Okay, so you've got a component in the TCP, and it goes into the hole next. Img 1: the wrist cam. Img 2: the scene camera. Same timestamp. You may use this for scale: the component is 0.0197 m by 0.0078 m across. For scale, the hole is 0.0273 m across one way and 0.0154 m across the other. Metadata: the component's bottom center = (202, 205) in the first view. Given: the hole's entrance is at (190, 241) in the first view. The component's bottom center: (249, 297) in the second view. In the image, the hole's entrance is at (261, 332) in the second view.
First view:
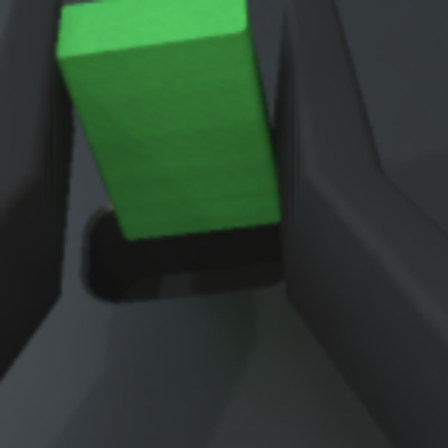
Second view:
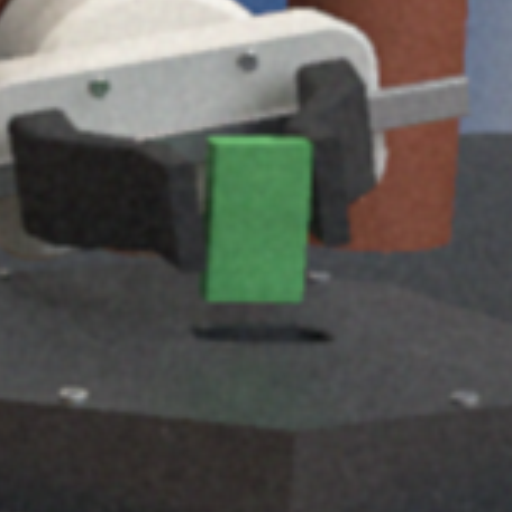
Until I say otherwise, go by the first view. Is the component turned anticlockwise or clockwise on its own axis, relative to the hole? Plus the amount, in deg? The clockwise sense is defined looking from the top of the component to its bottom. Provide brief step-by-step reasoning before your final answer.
Across its bottom, its midline runs from (124, 214) to (282, 195)
Matched to the hole, that would run from (124, 214) to (282, 195)
So it's rolled about 0°
Answer: 0°
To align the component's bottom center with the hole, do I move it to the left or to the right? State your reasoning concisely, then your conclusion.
Bottom at (202, 205), hole at (190, 241)
Gap along the axis ≈ 7.2 mm
Pushed straight in, it lands at (212, 239)
Its miss has a component of 21.7 px to the right
Scale that way ≈ 7.85 px/mm
Offset = 21.7 / 7.85 = 2.8 mm
Answer: left
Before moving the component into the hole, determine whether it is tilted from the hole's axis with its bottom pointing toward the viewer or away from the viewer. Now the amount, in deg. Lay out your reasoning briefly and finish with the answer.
If it were straight, the component would be seen about 39° from end-on
It's seen about 39° from end-on
Its top leans 39 - 39 = 0°
Answer: 0°
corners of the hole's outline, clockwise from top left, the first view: (89, 206), (292, 181), (301, 278), (83, 302)
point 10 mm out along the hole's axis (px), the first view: (175, 194)
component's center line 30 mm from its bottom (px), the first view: (152, 29)
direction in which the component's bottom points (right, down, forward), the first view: [0.19, 0.73, 0.65]
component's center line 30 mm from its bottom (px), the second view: (259, 148)
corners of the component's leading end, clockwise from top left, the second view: (197, 293), (293, 293), (302, 302), (204, 301)
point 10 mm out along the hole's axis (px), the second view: (264, 283)
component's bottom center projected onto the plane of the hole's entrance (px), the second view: (247, 332)
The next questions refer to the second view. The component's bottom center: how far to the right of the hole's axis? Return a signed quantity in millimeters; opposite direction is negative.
-2.8
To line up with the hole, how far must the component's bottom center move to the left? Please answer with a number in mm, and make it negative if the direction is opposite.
-2.8
